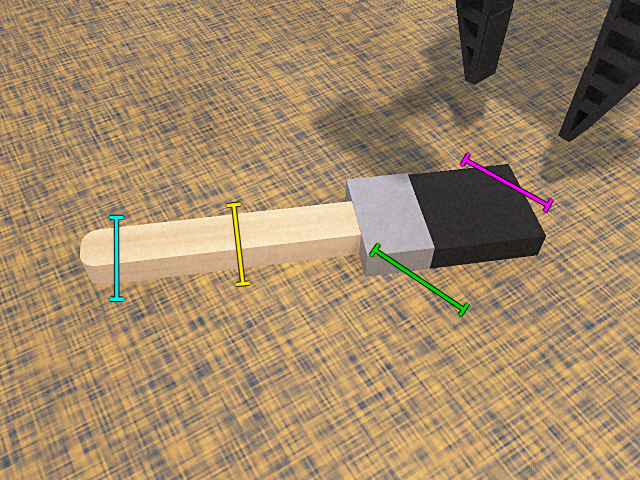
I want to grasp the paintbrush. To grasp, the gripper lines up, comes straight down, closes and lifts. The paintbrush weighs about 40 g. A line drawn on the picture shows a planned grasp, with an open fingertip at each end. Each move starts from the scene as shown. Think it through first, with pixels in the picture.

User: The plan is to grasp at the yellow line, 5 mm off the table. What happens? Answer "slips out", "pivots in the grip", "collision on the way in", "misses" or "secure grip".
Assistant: Open fingertips: [233, 204] and [242, 283]
Way in: clear.
The fingers overlap it by 7 mm from their tips.
Width at the pads: 17 mm
Once gripped, the pads press on it head-on.
Weight: about 40 g
Center of mass: [351, 227], 46 mm horizontally from the middle of where it's gripped
The pads can hold that.
Answer: secure grip

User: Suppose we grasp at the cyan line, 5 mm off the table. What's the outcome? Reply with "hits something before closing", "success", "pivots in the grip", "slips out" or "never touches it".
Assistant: Open fingertips: [116, 217] and [116, 299]
Way in: clear.
The fingers overlap it by 7 mm from their tips.
Width at the pads: 17 mm
Once gripped, the pads press on it head-on.
Weight: about 40 g
Center of mass: [351, 227], 92 mm horizontally from the middle of where it's gripped
The pads can hold that.
Answer: success
